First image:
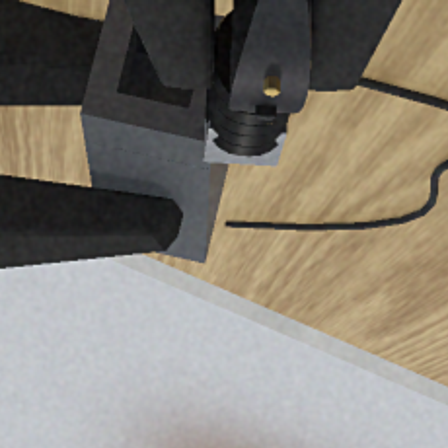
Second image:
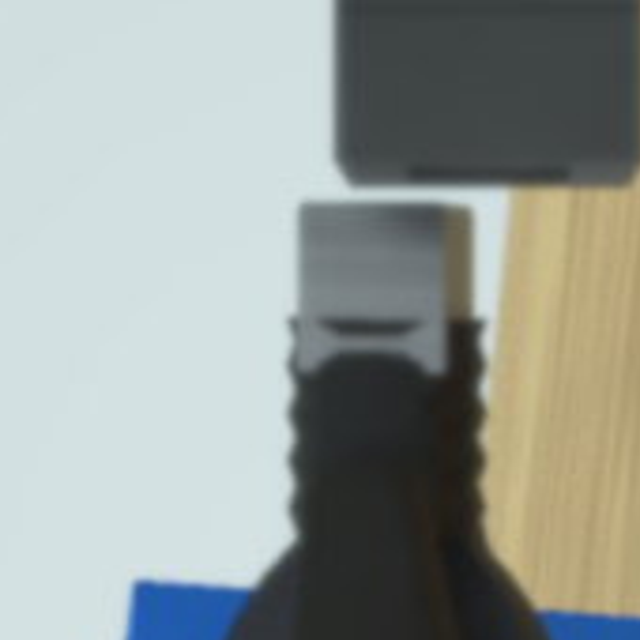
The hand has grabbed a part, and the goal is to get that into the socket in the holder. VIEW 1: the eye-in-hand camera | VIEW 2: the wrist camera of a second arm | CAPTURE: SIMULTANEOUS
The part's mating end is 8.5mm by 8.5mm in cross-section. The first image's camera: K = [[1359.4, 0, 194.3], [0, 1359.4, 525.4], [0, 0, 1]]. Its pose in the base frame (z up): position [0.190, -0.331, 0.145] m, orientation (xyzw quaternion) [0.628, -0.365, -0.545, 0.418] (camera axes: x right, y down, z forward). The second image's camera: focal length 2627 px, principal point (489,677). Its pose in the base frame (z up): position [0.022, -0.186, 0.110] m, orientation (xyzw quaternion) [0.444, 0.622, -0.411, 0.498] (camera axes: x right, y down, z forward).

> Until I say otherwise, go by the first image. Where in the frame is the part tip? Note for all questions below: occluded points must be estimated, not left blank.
(241,130)
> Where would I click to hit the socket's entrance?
(161,66)
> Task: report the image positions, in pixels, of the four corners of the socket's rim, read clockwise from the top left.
(133,24), (205,40), (189,108), (116,92)
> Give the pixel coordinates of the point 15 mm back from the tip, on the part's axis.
(254,70)
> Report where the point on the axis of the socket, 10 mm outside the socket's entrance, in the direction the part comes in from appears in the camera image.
(160,22)
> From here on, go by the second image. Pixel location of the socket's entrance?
(489,175)
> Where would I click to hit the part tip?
(387,204)
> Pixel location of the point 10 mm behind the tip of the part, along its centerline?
(387,378)
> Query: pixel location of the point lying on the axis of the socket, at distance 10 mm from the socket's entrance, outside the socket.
(489,363)
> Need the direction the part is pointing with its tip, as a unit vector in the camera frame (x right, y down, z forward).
[0.01, -0.99, -0.15]
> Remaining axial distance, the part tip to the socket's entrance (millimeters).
0.6 mm
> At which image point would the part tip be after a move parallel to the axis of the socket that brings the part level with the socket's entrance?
(387,192)
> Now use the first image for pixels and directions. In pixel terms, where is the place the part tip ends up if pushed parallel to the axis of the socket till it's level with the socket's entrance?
(240,132)
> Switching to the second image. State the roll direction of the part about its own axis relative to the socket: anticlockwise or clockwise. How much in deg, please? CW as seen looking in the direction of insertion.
anticlockwise, 11 degrees
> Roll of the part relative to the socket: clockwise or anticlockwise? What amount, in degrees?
anticlockwise, 11 degrees
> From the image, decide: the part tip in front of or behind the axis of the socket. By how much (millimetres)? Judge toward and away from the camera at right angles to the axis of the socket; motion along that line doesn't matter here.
behind, 11.0 mm
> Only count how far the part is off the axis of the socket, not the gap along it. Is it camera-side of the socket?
No.
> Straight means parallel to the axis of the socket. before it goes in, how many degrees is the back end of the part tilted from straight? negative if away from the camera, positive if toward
-3°
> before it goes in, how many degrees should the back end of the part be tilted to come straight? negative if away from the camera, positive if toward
+3°
